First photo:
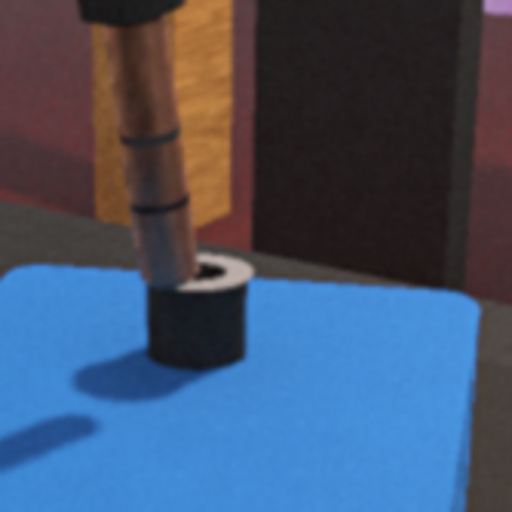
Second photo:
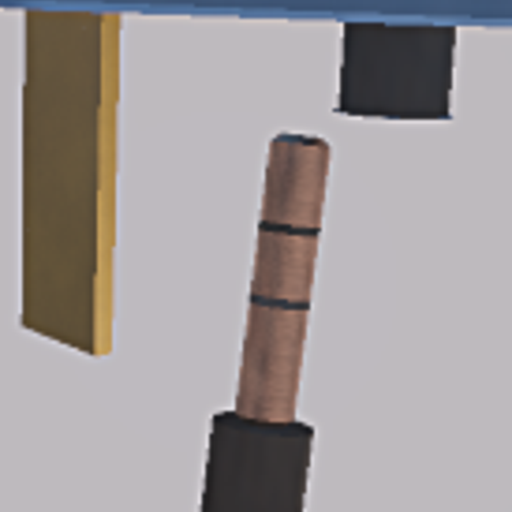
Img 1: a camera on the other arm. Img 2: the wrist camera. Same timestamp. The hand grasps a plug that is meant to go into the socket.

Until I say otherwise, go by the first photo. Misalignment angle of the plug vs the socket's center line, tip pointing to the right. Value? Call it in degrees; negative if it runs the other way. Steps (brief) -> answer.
Tip at (170, 280)
20 mm back along its center line: (146, 104)
If it were straight, that would be at (170, 97)
The difference has a component of 23.9 px to the left
At about 9.82 px/mm, that's 23.9 / 9.82 = 2.4 mm
Its tail end leans asin(2.4 / 20) = 7° that way, so its tip points to the right
Final answer: +7
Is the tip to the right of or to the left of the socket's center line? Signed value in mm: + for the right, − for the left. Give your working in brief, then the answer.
Tip at (170, 280), socket at (196, 271)
Gap along the axis ≈ 2.4 mm
Pushed straight in, it lands at (170, 301)
Its miss has a component of 26.0 px to the left
Scale that way ≈ 9.1 px/mm
Offset = 26.0 / 9.1 = 2.9 mm
Final answer: -2.9
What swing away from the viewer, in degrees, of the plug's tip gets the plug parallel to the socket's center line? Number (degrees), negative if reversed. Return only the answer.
-6
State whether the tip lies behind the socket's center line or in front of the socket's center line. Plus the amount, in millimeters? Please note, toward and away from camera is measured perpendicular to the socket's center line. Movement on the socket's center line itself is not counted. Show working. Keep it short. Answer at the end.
The first photo: tip at (170, 280), socket at (196, 271)
The second photo: tip at (301, 135), socket at (393, 112)
Let g be the gap along the axis, d the offset away from the first photo's camera, and s the offset to the right in the first photo
s ≈ -2.9 mm
In the first photo it looks -0.9 mm out along the axis: 0.95 g + 0.32 d = -0.9
In the second photo it looks -9.0 mm across the axis (right is positive): 0.97 d - 0.24 s = -9.0
Solving: g = 2.4 mm, d = -10.0 mm
Final answer: in front, 10.0 mm
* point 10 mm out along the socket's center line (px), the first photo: (197, 187)
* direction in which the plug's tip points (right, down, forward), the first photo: [0.18, 0.89, 0.42]
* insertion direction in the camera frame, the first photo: [0.05, 0.94, 0.35]
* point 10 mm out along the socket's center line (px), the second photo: (385, 207)
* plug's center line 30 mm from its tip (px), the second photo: (263, 423)
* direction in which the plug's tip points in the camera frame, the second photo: [0.13, -0.99, -0.10]
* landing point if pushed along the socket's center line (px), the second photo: (303, 112)
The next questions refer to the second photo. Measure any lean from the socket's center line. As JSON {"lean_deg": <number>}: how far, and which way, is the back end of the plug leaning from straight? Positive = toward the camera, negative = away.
{"lean_deg": 8}
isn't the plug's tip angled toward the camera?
no
